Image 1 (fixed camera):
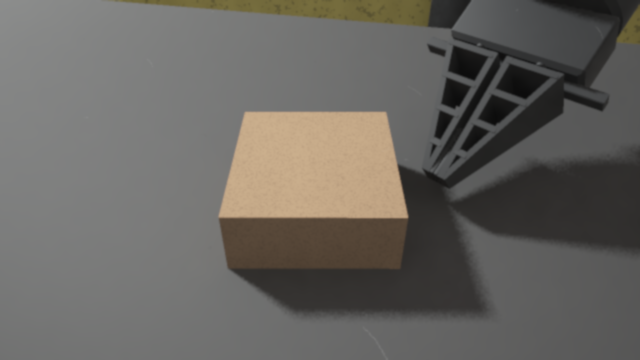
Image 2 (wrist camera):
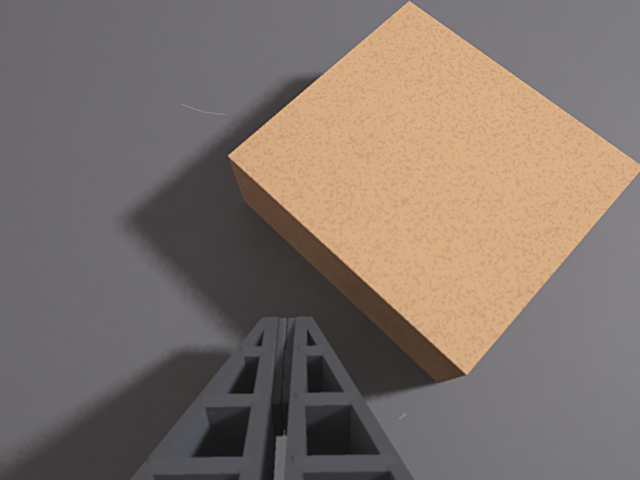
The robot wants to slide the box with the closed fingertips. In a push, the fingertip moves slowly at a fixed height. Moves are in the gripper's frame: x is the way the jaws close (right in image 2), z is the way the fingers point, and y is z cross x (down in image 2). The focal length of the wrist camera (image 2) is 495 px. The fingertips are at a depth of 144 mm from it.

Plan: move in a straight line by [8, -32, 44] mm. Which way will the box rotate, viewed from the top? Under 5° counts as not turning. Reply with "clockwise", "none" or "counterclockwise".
clockwise
